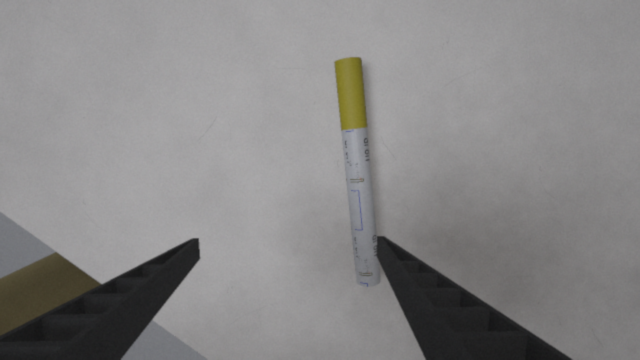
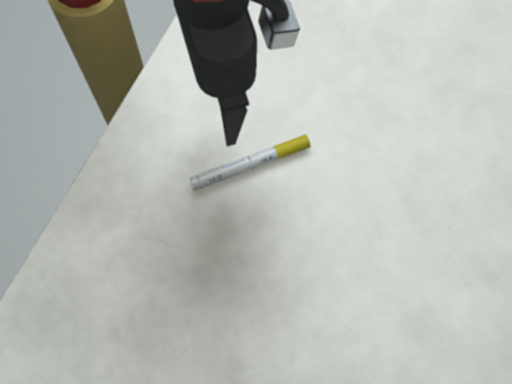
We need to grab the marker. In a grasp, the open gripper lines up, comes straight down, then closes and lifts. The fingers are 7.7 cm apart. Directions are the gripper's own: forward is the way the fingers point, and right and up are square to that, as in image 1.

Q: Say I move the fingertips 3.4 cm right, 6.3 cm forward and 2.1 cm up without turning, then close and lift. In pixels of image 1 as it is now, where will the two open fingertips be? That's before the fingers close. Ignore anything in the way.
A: (288, 178) and (409, 177)

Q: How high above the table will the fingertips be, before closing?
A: 0.6 cm

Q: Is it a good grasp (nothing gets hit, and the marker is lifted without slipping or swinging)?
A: Yes

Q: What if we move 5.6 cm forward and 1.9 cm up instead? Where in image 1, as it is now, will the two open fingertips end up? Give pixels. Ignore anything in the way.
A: (231, 183) and (358, 182)

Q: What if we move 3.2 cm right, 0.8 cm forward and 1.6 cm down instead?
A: (276, 274) and (438, 272)

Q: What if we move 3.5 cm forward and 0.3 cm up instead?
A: (222, 219) and (363, 217)

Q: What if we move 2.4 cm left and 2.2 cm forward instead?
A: (167, 232) and (320, 230)

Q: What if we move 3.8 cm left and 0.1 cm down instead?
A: (109, 252) and (289, 250)

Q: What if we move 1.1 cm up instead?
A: (198, 224) and (377, 222)

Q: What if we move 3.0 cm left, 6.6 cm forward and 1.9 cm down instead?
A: (191, 238) and (308, 236)

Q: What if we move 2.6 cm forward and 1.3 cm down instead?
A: (218, 252) and (364, 250)
